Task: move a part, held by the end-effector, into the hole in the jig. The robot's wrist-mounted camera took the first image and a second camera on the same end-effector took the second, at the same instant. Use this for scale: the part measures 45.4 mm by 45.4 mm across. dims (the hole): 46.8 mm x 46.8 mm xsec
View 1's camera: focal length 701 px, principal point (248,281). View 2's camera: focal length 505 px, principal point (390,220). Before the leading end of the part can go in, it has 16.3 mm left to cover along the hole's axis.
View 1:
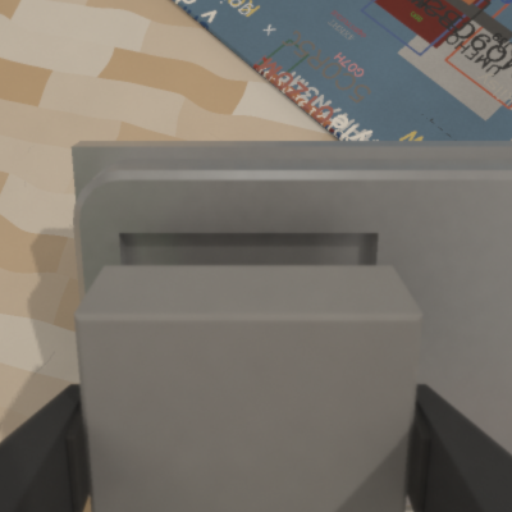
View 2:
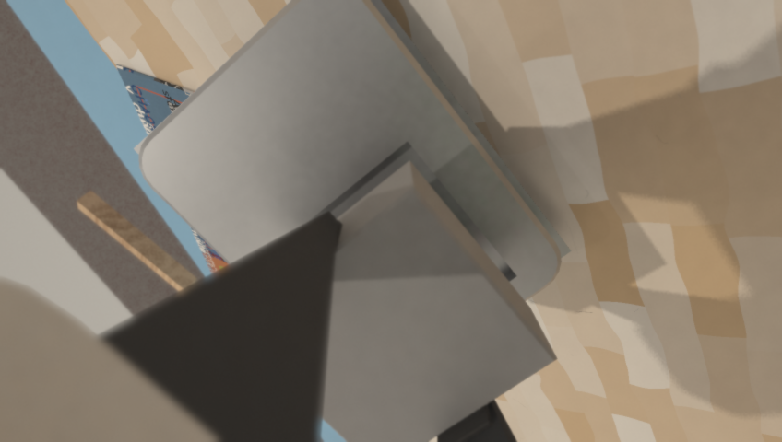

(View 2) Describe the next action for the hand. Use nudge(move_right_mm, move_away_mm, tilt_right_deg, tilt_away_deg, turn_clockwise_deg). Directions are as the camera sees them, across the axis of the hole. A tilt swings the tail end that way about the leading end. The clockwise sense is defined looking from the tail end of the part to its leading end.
nudge(0.0, -0.1, 0, 0, 0)

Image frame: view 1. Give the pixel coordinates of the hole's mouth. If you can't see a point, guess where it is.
(248,351)

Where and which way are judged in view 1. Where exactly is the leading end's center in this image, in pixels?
(248,391)

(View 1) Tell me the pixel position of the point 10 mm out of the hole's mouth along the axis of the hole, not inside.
(248,374)

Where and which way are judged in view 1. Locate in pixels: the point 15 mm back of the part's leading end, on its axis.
(248,439)

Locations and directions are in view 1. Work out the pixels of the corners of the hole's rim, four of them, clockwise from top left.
(119,232), (378,232), (364,456), (133,456)

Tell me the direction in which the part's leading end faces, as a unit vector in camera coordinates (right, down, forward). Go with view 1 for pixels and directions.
[0.00, -0.33, 0.94]

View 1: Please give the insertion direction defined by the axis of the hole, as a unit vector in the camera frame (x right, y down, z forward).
[0.00, -0.33, 0.94]

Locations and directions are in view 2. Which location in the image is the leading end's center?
(394,293)

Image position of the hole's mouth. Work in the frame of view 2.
(393,265)

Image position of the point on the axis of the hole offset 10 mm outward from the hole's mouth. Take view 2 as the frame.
(393,281)

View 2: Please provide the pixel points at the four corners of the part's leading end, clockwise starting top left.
(260,281), (409,164), (525,305), (381,402)

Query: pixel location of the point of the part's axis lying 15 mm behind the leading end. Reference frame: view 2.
(394,327)

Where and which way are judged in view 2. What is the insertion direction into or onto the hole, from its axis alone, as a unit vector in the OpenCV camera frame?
[0.00, -0.33, 0.94]

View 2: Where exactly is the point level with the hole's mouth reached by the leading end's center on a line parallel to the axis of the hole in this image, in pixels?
(393,265)

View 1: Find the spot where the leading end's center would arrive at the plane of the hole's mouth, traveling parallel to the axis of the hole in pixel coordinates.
(248,351)
